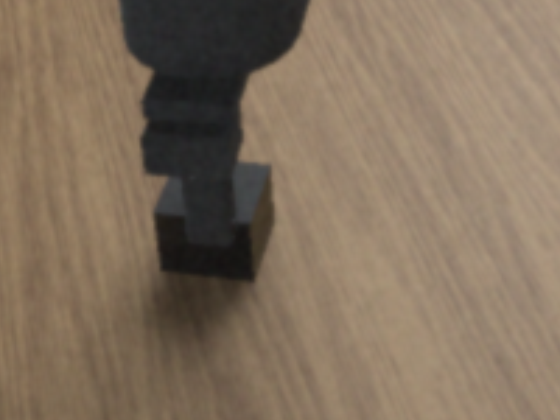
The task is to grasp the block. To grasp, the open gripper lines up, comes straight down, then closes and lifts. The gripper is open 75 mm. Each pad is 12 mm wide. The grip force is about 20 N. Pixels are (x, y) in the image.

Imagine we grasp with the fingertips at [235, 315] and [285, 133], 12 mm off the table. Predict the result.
It's held firmly, and lifts cleanly.
